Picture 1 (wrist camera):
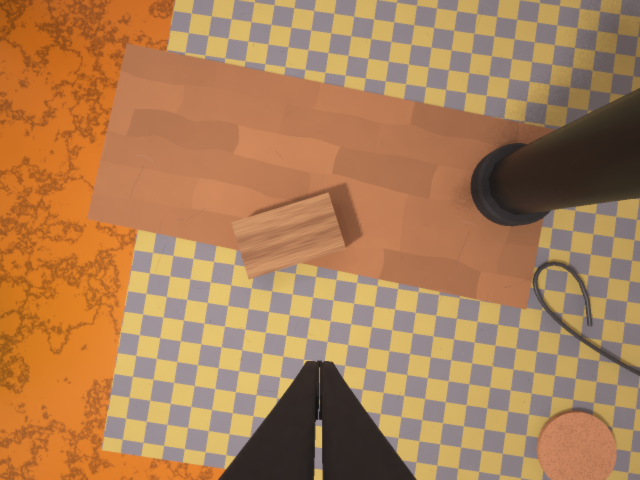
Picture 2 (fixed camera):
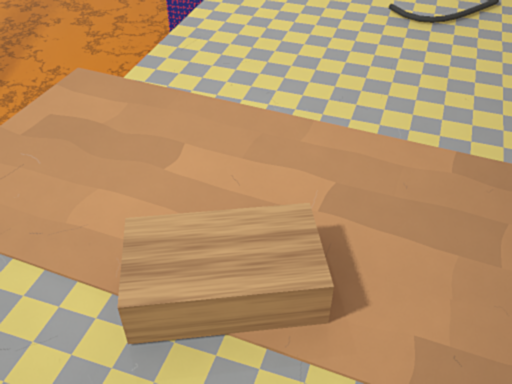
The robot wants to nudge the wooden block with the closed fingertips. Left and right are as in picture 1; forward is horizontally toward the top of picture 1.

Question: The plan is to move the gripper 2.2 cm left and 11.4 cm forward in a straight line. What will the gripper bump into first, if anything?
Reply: Nothing
